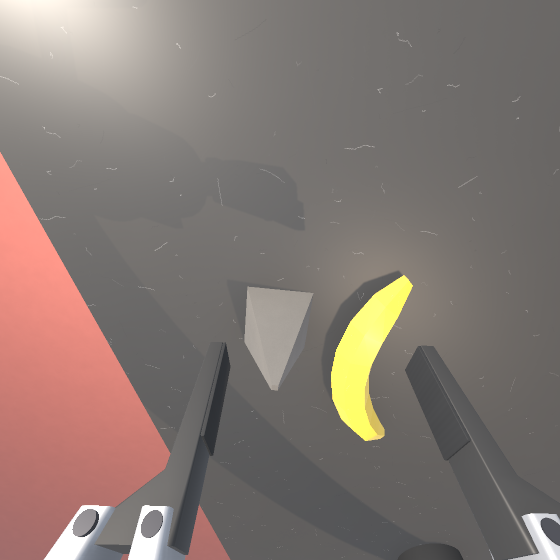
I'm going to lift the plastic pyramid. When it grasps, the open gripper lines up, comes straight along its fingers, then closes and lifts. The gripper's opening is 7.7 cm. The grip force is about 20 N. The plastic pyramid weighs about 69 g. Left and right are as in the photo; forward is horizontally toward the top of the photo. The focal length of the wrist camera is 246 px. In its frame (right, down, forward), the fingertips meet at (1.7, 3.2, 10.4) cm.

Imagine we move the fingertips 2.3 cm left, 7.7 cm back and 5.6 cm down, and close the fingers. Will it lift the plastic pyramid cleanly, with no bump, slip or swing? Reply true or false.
false

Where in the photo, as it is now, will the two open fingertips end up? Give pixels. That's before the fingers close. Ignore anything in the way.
(221, 388) and (323, 390)

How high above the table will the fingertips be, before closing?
4.0 cm
